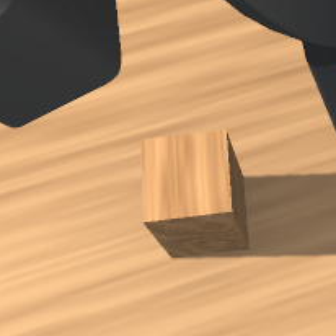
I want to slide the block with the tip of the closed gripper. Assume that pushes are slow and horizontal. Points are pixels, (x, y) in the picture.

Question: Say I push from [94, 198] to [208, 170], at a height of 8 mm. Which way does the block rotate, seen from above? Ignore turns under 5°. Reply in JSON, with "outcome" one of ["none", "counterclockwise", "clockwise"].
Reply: {"outcome": "clockwise"}
